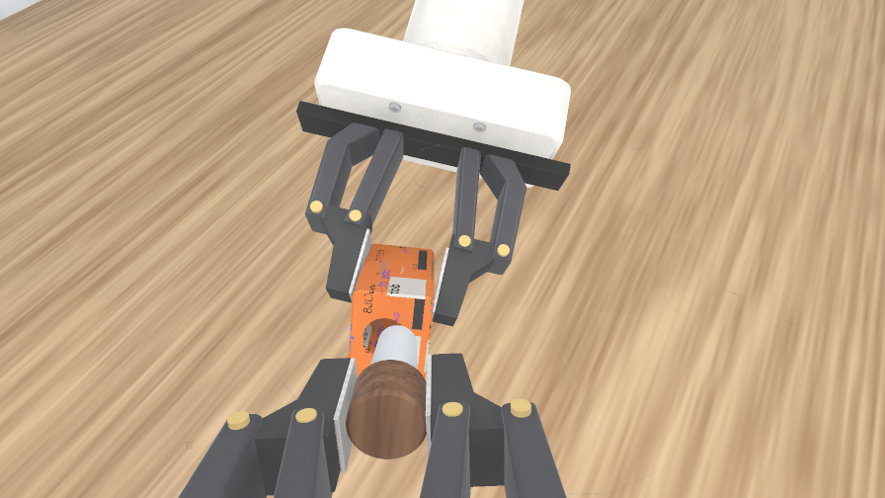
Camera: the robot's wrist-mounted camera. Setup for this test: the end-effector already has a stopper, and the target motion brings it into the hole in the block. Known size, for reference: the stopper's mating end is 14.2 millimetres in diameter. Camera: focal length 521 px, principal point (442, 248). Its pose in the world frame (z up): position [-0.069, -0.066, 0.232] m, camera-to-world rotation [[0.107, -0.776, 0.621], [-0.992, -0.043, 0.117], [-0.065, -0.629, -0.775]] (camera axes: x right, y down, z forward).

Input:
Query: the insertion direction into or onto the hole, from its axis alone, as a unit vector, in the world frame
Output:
[0.84, 0.14, -0.53]

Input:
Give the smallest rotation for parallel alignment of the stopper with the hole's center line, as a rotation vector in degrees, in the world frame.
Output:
[0, -2, -1]

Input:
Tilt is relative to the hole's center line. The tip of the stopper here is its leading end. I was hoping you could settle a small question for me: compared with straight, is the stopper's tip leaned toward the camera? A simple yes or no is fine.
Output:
No

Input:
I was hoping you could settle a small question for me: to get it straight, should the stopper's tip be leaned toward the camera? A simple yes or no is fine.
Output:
Yes

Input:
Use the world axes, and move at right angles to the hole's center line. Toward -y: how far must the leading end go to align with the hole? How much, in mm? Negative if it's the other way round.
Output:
-5.0

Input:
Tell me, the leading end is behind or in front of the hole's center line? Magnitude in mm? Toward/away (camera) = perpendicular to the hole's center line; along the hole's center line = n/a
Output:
4.6 mm in front

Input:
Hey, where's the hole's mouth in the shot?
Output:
(384, 338)

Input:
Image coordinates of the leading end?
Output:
(397, 342)

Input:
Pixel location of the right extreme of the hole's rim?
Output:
(406, 341)

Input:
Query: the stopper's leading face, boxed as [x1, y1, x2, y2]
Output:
[378, 325, 416, 359]

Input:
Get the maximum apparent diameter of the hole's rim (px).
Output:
44

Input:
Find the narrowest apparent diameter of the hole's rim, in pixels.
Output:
39

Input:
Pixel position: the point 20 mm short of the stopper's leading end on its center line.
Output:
(393, 375)

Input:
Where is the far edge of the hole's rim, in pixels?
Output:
(381, 357)

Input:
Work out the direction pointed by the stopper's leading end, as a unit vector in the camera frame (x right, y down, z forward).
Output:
[-0.02, -0.30, 0.95]

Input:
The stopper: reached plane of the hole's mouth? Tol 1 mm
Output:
No

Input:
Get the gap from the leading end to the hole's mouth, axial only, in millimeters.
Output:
10.0

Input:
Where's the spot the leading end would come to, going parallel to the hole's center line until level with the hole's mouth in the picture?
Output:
(399, 327)
